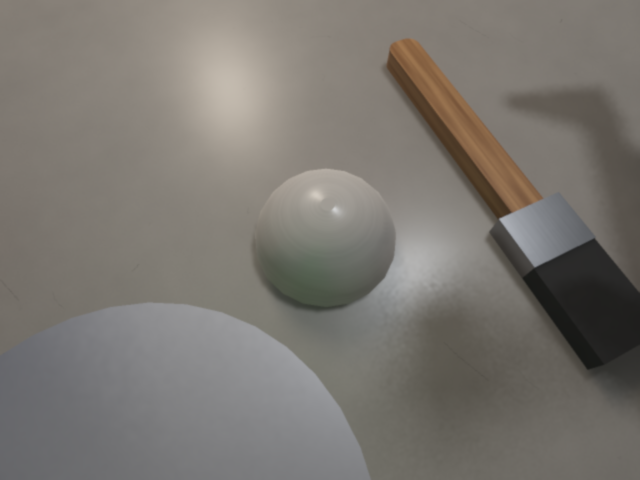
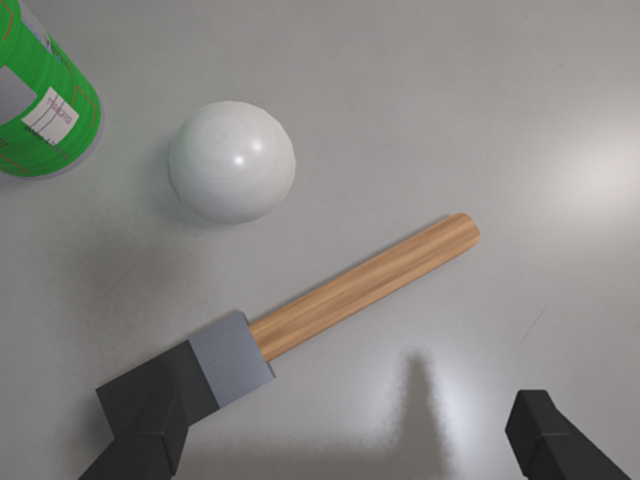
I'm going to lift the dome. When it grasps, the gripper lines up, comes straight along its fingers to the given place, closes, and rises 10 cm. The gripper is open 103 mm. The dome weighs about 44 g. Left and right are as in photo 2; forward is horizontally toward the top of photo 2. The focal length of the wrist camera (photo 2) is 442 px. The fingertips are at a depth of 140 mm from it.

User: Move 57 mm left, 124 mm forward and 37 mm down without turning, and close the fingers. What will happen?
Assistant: It slips out of the fingers as they lift.

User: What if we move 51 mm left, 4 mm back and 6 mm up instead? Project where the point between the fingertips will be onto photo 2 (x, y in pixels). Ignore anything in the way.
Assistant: [180, 425]
